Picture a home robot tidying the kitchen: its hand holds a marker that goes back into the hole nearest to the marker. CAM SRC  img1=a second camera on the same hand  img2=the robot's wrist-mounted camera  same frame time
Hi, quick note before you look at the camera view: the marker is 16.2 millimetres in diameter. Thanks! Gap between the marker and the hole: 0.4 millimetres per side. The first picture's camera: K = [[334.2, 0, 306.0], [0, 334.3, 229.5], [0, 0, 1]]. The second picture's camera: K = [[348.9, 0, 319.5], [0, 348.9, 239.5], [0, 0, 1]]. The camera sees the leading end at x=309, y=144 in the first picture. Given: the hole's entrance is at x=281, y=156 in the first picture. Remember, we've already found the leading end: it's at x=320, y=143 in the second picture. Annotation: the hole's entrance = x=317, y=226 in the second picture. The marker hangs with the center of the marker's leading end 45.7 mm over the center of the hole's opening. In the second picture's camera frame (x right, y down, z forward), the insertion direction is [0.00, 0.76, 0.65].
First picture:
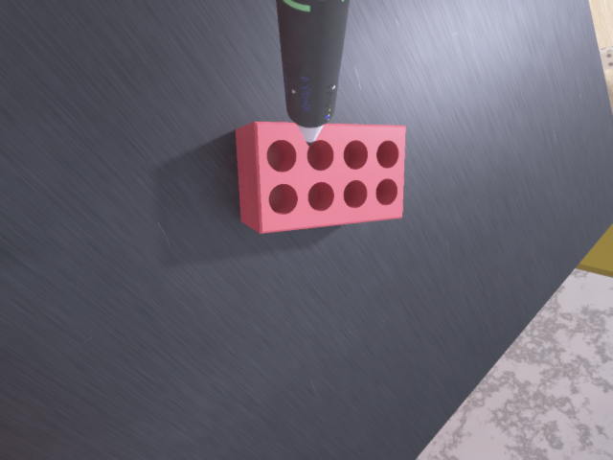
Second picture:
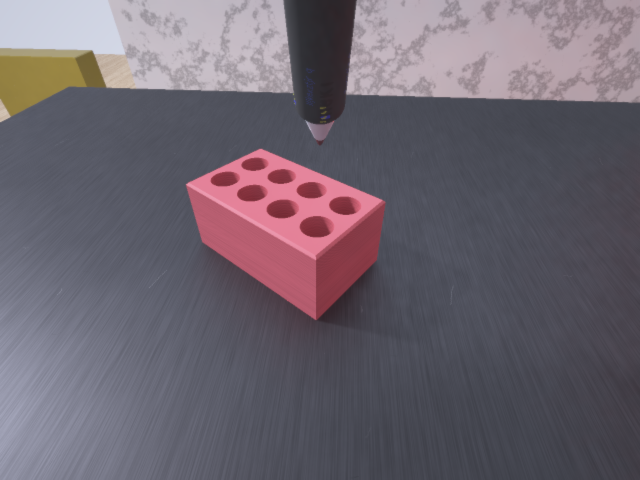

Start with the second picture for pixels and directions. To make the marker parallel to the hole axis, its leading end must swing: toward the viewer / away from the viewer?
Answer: Toward
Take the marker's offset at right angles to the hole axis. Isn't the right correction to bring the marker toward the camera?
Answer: No
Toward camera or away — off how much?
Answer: 6 mm toward the camera.
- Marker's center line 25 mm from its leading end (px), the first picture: x=310, y=107
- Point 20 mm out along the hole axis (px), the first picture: x=296, y=155
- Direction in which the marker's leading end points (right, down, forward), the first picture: [0.00, 0.25, 0.97]
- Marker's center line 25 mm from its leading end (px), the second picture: x=320, y=103
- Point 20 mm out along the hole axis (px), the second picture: x=316, y=191
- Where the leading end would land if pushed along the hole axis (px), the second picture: x=319, y=233
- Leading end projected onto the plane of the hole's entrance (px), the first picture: x=273, y=149
